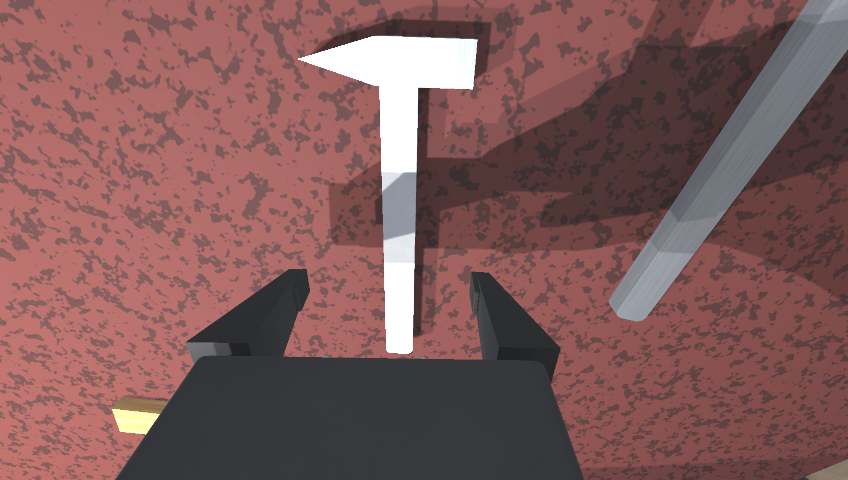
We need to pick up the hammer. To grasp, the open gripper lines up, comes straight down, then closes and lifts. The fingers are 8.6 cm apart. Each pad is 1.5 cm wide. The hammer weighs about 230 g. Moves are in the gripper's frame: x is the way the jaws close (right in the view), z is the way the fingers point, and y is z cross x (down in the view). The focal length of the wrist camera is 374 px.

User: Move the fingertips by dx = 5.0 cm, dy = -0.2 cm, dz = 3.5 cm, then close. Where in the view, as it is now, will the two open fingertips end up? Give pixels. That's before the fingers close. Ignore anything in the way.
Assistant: (406, 245) and (546, 247)

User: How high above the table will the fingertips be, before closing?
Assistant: 0.8 cm

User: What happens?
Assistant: A finger hits the hammer on the way in.
